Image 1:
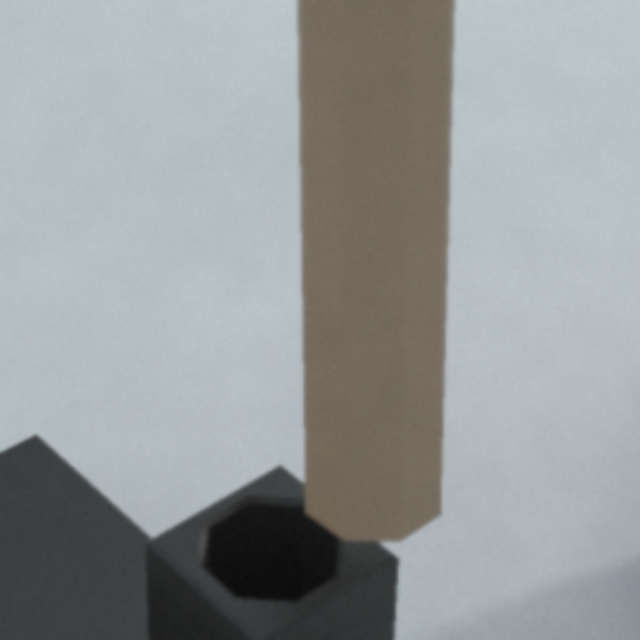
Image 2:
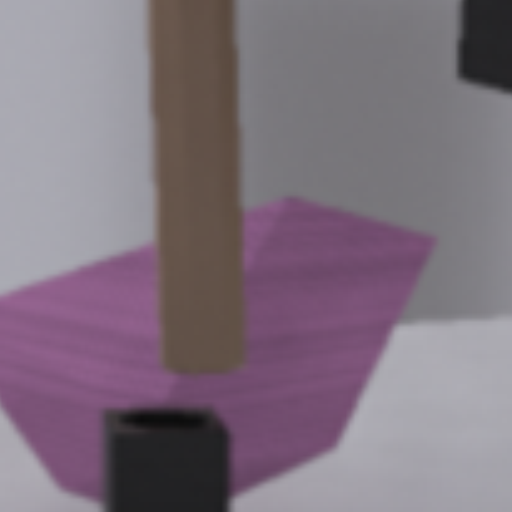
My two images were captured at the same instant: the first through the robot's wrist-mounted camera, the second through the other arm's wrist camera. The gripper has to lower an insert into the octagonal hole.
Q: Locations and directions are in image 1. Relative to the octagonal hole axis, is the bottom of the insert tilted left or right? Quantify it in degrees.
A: 2° right
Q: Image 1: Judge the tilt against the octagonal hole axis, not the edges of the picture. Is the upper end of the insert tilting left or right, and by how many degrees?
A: Left, 2 degrees
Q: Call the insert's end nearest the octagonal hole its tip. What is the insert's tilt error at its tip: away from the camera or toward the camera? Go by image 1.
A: The tip is off by 2° toward the camera.
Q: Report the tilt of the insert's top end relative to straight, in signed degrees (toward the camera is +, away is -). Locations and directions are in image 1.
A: -2°
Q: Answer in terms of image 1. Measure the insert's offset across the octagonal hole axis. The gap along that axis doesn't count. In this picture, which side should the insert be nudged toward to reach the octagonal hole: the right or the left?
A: It should be nudged toward the left.
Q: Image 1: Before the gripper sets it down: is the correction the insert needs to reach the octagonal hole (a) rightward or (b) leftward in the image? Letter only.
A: b
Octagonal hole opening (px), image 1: (271, 546)
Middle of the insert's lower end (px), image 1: (373, 499)
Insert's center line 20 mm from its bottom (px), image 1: (374, 303)
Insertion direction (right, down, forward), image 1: [-0.01, 0.89, 0.45]
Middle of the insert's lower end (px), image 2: (202, 367)
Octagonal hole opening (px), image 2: (165, 419)
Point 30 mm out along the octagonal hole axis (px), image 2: (168, 202)
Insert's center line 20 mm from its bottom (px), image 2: (198, 226)
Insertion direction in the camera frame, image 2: [-0.01, 0.97, 0.25]
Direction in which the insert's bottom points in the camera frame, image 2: [0.04, 0.97, 0.25]
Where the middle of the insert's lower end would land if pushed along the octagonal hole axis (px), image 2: (201, 408)
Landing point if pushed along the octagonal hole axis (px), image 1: (370, 551)
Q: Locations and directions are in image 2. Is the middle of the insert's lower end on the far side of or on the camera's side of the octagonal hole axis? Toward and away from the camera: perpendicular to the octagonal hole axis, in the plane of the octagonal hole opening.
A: Far side
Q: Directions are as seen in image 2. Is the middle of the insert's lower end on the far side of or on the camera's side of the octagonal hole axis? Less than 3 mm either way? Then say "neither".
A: Far side
